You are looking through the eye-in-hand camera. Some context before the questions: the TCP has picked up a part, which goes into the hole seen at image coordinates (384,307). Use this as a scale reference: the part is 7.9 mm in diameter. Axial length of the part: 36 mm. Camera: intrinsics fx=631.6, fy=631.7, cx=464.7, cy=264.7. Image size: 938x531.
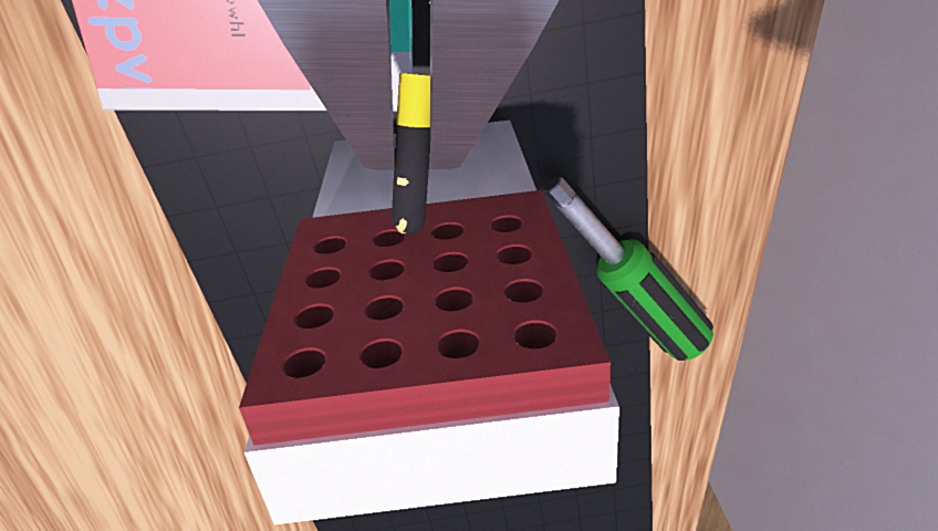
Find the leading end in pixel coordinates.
(407, 233)
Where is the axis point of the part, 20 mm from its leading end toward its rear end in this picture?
(412, 147)
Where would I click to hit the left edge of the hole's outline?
(365, 310)
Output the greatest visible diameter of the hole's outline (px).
38
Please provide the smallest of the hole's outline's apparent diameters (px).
22
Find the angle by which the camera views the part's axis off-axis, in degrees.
75
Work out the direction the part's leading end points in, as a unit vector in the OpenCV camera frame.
[-0.09, 0.95, 0.29]
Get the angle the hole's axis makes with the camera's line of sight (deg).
55
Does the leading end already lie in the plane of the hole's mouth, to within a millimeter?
no
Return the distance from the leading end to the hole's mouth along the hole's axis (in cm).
0.86
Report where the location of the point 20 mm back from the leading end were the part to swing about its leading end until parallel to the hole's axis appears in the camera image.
(393, 153)
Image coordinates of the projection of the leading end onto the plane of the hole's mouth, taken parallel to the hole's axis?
(412, 264)
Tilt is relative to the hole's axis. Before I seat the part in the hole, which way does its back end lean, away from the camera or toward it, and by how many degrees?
Away from the camera, by 13 degrees.
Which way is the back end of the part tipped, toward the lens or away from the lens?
Away from the lens
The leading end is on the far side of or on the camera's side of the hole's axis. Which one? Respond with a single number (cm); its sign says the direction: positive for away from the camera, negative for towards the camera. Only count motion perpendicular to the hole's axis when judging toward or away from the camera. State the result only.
1.54
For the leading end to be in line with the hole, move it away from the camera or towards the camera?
towards
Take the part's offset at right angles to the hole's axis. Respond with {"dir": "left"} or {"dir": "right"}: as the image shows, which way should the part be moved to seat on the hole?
{"dir": "left"}
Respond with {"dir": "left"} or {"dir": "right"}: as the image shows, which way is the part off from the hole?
{"dir": "right"}
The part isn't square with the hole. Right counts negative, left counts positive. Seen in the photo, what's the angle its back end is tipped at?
-13°
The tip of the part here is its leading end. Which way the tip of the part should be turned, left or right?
It should be turned to the right.
